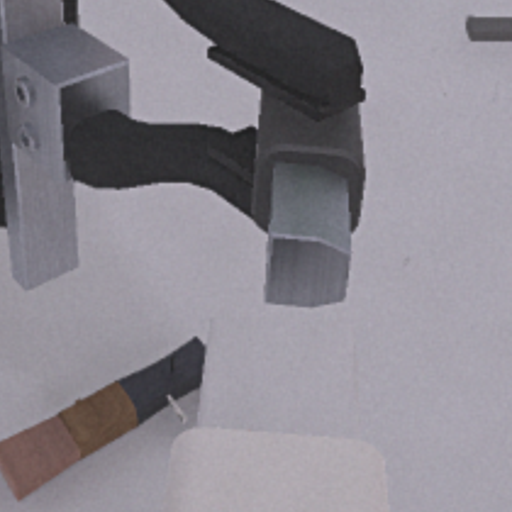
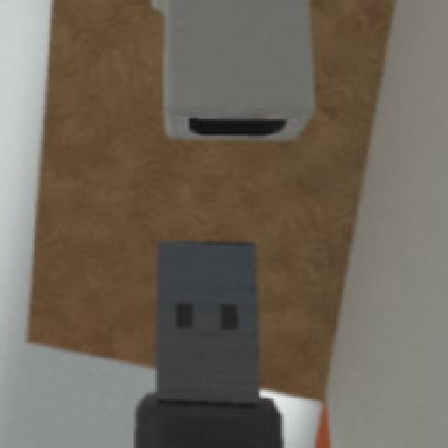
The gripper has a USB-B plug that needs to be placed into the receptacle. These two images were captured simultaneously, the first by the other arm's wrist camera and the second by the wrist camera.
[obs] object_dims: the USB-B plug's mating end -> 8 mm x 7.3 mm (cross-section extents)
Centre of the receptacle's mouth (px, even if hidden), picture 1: x=279, y=373
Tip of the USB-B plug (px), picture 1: x=307, y=274
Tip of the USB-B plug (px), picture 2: x=206, y=244
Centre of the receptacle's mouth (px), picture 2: x=235, y=127
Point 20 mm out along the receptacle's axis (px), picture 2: x=240, y=380
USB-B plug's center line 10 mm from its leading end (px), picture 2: x=208, y=372
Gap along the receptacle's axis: 9.7 mm
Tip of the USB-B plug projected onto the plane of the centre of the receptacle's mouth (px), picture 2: x=206, y=132
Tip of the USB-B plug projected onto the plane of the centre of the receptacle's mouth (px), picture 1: x=307, y=352
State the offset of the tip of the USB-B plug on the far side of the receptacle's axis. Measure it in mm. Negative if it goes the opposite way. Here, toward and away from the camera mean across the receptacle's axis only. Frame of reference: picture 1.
-2.4
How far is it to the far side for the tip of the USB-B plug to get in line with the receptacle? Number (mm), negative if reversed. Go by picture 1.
2.4
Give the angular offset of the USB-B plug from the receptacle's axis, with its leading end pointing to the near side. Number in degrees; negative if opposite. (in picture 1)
0
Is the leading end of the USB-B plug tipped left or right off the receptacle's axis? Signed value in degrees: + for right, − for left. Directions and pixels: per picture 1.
0
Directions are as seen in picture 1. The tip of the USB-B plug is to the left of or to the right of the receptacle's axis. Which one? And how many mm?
2.2 mm right
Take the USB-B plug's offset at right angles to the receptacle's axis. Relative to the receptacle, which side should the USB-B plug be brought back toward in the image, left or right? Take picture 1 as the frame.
Left
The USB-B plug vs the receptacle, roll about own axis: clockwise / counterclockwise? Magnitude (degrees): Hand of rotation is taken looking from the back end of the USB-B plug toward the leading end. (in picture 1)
2 degrees counterclockwise
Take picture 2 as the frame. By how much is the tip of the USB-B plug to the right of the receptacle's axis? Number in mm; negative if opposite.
-2.6
